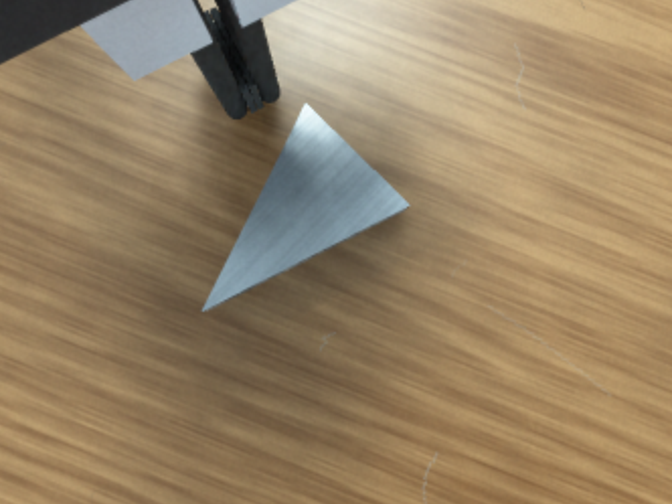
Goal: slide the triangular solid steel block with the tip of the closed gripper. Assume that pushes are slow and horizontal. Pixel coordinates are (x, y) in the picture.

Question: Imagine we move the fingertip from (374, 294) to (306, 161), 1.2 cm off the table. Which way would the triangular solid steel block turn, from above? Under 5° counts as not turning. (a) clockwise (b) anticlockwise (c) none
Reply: b
